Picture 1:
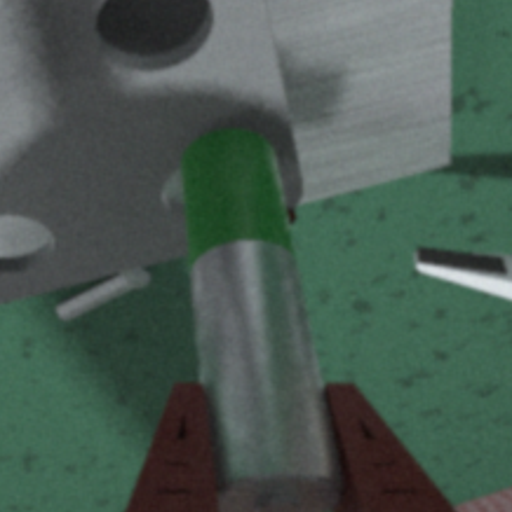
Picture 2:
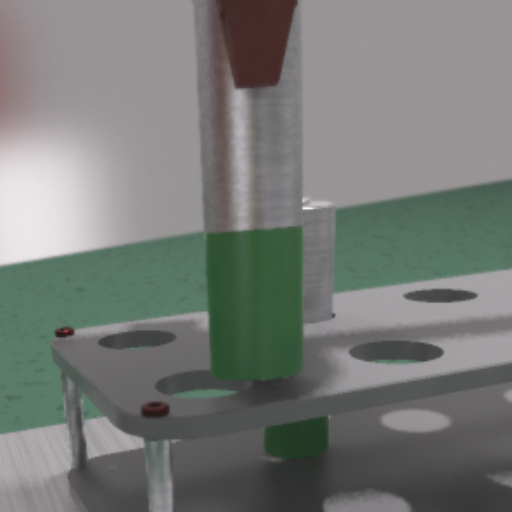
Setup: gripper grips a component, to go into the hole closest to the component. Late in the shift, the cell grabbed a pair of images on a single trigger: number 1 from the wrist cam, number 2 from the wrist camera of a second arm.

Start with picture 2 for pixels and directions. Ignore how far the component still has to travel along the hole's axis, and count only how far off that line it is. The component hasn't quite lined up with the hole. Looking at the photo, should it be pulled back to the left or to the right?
It should be pulled back to the left.
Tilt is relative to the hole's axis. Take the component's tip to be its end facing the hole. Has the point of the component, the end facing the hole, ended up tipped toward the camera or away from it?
Toward the camera
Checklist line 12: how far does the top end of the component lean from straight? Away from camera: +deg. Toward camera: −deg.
6°
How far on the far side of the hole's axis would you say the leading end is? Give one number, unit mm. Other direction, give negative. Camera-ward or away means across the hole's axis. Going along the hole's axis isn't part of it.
-1.0
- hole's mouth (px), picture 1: [210, 189]
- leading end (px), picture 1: [227, 160]
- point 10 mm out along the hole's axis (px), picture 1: [219, 227]
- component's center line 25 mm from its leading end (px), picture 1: [242, 264]
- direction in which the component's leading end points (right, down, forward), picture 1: [0.00, -0.71, 0.70]
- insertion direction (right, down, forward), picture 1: [-0.10, -0.70, 0.70]
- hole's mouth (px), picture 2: [203, 383]
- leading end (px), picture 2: [257, 372]
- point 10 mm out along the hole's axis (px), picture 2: [201, 333]
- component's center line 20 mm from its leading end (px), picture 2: [254, 267]
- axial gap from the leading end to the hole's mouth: 1.9 mm
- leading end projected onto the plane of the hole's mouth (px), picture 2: [257, 382]
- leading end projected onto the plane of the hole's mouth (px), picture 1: [225, 153]
